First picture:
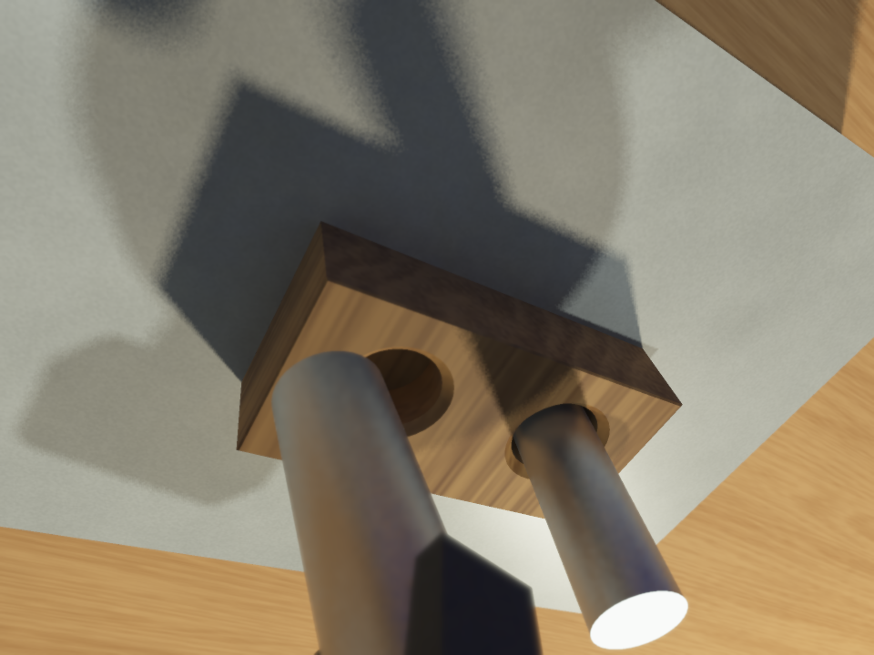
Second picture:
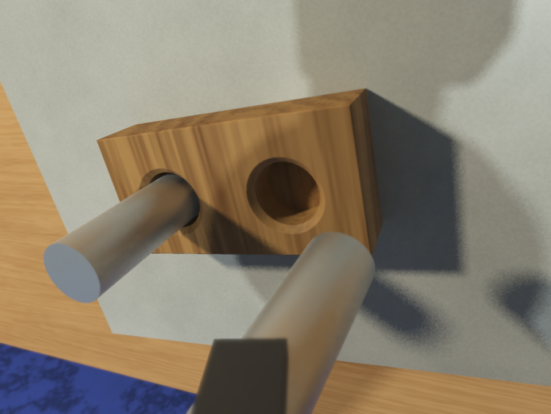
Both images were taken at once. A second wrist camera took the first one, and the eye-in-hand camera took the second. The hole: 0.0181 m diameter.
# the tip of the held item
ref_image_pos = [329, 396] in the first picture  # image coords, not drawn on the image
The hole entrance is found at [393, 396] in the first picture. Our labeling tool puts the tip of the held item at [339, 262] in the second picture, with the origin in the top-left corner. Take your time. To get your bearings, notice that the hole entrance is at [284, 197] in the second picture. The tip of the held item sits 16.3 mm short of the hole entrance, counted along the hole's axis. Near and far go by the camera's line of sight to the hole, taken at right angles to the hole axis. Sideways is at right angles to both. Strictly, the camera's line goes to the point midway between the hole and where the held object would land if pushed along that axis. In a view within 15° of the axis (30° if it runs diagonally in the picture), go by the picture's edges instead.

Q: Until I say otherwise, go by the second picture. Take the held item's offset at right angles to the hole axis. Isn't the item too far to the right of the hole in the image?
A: Yes
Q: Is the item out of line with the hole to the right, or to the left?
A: right
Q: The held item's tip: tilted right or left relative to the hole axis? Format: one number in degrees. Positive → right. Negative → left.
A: 3
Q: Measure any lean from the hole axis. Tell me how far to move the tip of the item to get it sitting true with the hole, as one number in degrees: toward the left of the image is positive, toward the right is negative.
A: 3°
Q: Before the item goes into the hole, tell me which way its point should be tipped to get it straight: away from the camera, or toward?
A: Away
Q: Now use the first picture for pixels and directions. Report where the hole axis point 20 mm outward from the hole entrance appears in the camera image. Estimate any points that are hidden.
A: [411, 484]
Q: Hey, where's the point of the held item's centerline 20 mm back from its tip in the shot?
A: [363, 508]
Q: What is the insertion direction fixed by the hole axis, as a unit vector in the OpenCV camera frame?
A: [-0.19, -0.59, 0.79]
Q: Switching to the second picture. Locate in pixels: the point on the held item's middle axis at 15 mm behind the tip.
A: [312, 308]
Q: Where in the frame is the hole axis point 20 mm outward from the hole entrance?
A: [252, 234]
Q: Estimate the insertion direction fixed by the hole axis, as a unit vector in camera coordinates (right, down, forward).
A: [0.36, -0.42, 0.83]
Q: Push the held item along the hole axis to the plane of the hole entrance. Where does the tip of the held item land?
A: [355, 227]
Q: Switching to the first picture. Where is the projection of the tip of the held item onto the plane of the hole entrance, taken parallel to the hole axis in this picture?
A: [323, 327]
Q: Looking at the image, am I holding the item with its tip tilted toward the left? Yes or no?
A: Yes
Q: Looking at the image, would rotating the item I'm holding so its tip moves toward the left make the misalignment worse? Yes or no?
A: Yes
